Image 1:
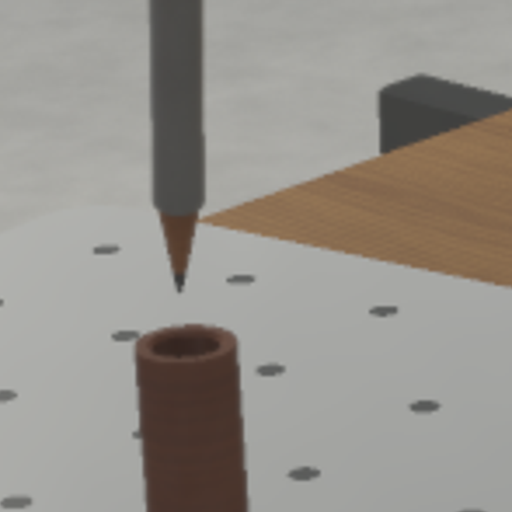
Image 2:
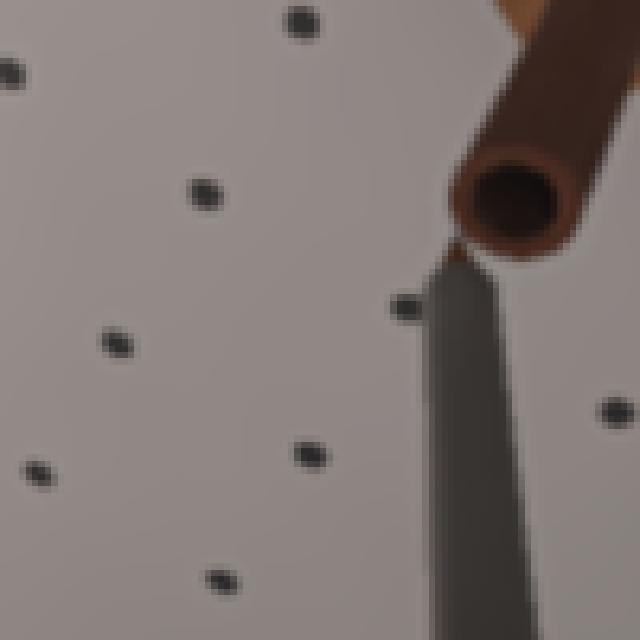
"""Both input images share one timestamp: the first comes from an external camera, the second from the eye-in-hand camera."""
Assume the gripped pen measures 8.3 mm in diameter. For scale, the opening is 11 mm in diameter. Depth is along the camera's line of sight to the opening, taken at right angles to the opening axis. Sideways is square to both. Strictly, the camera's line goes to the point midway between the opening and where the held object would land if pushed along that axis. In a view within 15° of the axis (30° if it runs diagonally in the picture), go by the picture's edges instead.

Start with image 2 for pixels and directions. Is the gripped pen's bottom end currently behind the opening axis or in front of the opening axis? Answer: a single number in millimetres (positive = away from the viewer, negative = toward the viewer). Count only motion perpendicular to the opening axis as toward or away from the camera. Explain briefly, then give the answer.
Image 2: leading end at (456, 236), opening at (514, 204)
Image 1: leading end at (179, 291), opening at (185, 343)
Let g be the gap along the axis, d the offset away from image 2's camera, and s the offset to the right in image 2
s ≈ -4.6 mm
In image 2 it looks 6.4 mm out along the axis: 0.5 g + 0.87 d + 0.02 s = 6.4
In image 1 it looks 8.2 mm out along the axis: 0.93 g + 0.21 d - 0.29 s = 8.2
Solving: g = 6.5 mm, d = 3.7 mm
Answer: +3.7
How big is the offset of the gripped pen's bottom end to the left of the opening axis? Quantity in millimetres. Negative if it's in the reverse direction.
+4.6
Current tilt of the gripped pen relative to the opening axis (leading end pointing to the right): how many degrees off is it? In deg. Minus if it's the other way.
-11
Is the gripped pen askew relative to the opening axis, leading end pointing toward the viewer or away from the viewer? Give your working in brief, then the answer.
Leading end at (456, 236)
50 mm back along its center line: (469, 424)
If it were straight, that would be at (334, 462)
The difference has a component of 77.5 px toward the viewer
At about 7.92 px/mm, that's 77.5 / 7.92 = 9.8 mm
Its back end leans asin(9.8 / 50) = 11° that way, so its leading end points away from the viewer
Answer: Away
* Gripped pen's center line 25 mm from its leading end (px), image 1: (178, 161)
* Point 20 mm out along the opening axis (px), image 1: (177, 224)
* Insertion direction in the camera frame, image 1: [0.07, 0.94, 0.33]
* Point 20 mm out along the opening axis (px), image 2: (478, 281)
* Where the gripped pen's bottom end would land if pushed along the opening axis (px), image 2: (468, 212)
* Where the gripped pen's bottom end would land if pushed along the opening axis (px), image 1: (182, 330)
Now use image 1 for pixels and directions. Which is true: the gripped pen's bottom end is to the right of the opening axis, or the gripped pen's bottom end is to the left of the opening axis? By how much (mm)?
0.4 mm left
